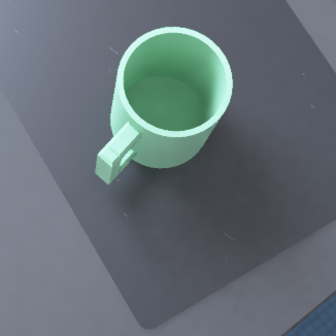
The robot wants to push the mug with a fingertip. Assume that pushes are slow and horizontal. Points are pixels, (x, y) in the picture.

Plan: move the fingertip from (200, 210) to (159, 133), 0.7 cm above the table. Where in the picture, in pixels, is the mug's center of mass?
(159, 111)

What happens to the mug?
It slides along with almost no turn.
